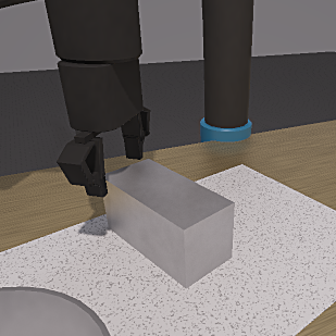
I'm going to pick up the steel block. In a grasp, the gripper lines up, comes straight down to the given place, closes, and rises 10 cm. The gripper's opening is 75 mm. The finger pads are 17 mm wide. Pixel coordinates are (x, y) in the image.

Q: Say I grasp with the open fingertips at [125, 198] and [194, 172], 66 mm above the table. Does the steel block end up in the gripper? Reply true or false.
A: false
